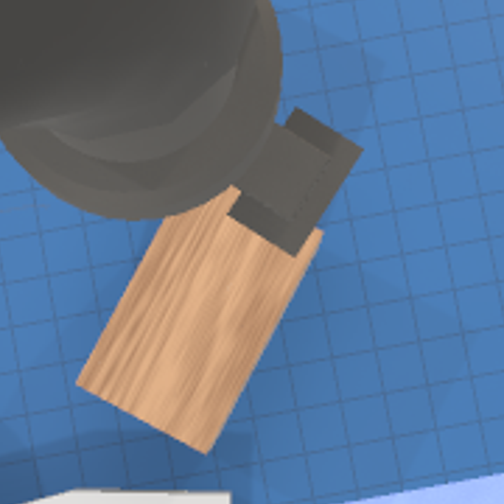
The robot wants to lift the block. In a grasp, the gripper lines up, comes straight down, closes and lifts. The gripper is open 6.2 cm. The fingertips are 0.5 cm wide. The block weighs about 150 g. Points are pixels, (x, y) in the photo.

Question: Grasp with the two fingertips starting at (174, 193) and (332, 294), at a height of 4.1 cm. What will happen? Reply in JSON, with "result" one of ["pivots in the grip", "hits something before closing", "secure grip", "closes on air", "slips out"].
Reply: {"result": "secure grip"}
